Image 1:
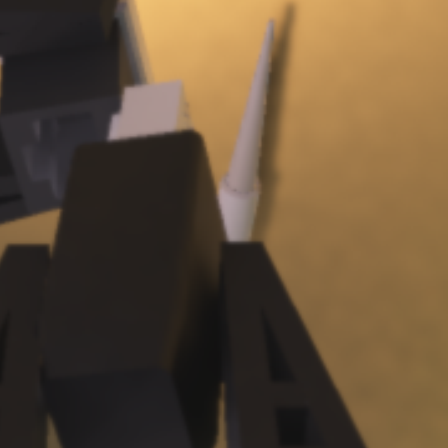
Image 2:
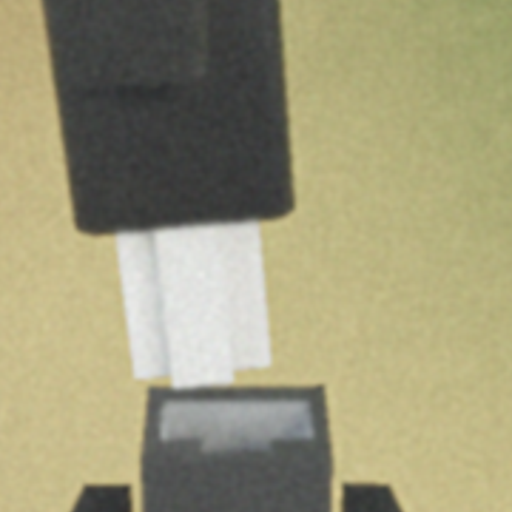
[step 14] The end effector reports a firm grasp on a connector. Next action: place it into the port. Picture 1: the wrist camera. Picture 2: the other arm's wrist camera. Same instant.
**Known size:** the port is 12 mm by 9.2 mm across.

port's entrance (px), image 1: (73, 156)
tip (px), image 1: (164, 124)
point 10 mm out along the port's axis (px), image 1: (72, 211)
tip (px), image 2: (202, 356)
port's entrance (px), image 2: (236, 420)
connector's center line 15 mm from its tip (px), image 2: (185, 196)
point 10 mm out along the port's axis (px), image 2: (236, 305)
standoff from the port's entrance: 0.9 mm
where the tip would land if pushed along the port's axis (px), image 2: (202, 365)
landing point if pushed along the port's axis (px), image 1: (164, 120)

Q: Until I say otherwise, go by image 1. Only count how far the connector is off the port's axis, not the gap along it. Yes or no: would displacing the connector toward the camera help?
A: No

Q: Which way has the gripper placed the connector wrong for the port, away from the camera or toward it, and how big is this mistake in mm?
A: Toward the camera, 5.1 mm.

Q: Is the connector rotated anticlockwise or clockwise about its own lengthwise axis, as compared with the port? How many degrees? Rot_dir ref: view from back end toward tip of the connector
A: 1.4° anticlockwise

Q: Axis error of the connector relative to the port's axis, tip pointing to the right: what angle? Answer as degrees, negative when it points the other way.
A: 6.5

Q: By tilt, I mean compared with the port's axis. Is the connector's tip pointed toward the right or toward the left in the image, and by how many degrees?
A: Toward the right, 6.5°

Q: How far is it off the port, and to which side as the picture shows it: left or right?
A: 10.7 mm to the right

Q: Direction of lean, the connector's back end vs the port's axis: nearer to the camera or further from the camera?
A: nearer

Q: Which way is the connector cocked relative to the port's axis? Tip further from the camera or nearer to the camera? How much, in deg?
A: 3.6° further
